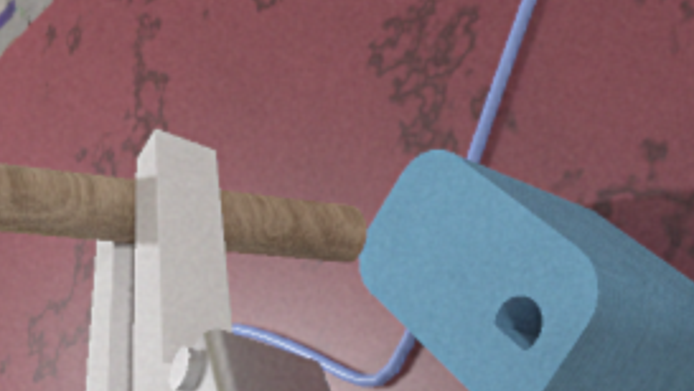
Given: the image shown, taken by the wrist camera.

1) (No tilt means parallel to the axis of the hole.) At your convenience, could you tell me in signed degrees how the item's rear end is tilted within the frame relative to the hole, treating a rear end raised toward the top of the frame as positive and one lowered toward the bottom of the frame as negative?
-9°

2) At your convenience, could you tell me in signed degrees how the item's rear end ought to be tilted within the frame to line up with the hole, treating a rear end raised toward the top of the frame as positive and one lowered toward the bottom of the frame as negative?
+9°

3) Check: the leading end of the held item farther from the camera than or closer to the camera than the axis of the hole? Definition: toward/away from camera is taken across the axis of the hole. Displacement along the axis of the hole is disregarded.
farther

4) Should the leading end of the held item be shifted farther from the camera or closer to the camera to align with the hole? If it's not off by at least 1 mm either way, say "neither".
closer

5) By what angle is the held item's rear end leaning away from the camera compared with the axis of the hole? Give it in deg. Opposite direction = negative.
5

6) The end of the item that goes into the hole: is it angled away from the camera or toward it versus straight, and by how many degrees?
Toward the camera, 5°

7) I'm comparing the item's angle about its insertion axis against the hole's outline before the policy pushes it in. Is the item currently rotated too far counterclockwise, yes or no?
No.
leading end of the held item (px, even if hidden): (350, 234)
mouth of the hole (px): (518, 323)
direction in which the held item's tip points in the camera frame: [0.86, 0.12, 0.49]
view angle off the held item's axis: 51°
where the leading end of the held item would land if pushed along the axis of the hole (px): (494, 281)
